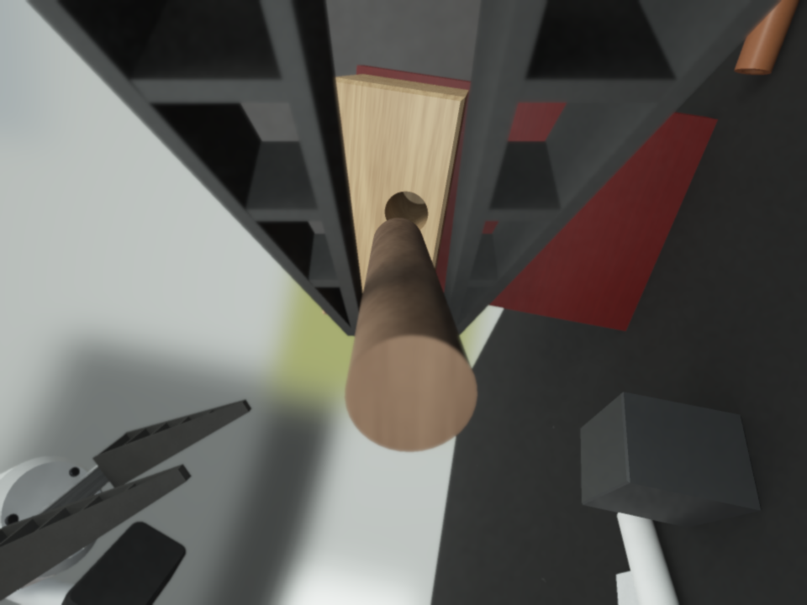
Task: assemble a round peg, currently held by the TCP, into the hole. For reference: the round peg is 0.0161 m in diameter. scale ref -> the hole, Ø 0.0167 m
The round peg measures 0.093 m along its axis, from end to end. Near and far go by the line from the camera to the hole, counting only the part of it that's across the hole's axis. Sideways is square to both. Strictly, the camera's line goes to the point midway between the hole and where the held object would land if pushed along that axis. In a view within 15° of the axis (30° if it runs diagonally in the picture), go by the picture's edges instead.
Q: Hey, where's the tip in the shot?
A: (398, 243)

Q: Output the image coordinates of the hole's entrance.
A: (406, 213)

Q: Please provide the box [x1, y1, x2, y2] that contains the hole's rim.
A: [384, 191, 428, 234]

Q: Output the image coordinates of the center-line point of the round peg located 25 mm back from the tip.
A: (399, 262)

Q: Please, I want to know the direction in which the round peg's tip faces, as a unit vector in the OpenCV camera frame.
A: [-0.03, -0.32, 0.95]

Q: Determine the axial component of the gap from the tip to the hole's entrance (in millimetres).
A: 32

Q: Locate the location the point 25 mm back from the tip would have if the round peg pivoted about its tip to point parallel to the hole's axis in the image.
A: (383, 276)

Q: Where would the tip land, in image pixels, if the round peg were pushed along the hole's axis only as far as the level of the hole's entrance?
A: (412, 213)

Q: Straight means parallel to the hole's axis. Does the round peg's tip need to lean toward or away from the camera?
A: It needs to lean toward the camera.

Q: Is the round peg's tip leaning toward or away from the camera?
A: It's leaning away from the camera.

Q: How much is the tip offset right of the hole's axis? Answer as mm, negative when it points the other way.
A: 2

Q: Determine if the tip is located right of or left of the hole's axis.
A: Right

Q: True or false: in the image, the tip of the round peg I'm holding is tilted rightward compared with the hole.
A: False

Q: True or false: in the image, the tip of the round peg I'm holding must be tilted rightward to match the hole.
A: True
